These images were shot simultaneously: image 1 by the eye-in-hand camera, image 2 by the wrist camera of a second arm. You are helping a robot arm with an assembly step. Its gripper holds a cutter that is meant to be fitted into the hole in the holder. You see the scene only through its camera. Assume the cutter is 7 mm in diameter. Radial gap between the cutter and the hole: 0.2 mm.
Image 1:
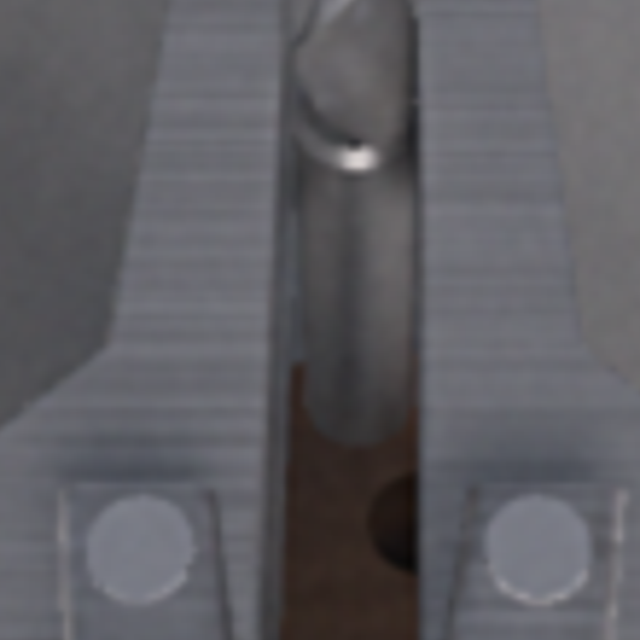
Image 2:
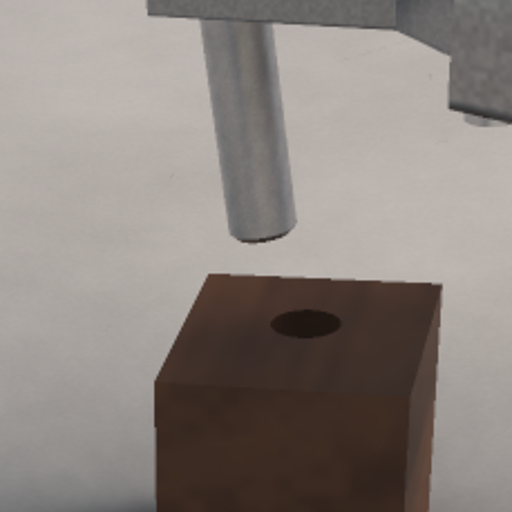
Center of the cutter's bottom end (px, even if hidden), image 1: (359, 405)
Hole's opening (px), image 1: (420, 522)
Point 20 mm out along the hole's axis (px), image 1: (422, 404)
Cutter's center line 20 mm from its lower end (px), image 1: (357, 223)
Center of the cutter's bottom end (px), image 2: (263, 233)
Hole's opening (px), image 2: (305, 323)
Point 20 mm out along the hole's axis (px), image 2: (310, 144)
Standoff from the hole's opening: 11.6 mm
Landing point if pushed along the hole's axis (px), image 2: (262, 336)
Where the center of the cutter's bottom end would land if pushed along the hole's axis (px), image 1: (362, 472)

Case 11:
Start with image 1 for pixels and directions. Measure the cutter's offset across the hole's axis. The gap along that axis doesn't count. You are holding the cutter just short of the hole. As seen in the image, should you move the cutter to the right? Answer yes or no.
Yes

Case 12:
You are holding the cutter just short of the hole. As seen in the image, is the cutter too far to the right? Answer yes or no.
No

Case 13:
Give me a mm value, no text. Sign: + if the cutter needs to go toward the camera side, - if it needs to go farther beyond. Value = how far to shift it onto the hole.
3.8

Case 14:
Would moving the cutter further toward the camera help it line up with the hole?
Yes

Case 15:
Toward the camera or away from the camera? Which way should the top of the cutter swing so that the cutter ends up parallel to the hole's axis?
Toward

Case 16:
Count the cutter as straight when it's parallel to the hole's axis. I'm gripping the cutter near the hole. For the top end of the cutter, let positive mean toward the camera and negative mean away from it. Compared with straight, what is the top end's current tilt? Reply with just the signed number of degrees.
-8

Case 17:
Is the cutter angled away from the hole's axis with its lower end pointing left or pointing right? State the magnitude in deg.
1° left

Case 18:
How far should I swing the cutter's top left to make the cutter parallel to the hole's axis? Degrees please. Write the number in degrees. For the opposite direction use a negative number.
1

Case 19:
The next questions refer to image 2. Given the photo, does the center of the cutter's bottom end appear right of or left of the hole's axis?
Left

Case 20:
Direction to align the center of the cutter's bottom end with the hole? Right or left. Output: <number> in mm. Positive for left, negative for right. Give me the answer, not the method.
-4.6
